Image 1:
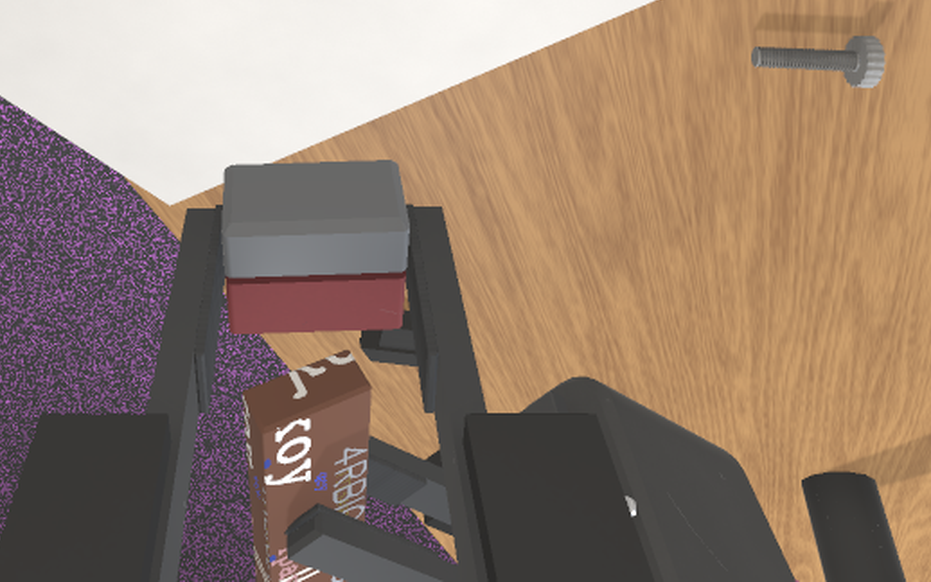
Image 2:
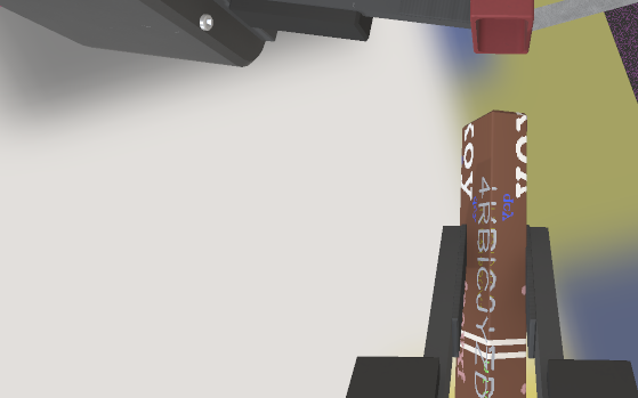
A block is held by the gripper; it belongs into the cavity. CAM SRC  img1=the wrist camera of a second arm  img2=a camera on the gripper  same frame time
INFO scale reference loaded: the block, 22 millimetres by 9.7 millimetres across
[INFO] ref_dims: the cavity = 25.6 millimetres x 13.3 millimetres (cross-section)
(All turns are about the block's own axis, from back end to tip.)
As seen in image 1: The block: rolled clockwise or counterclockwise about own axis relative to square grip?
counterclockwise

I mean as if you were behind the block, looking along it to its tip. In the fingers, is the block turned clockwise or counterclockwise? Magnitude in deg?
clockwise, 22.7°
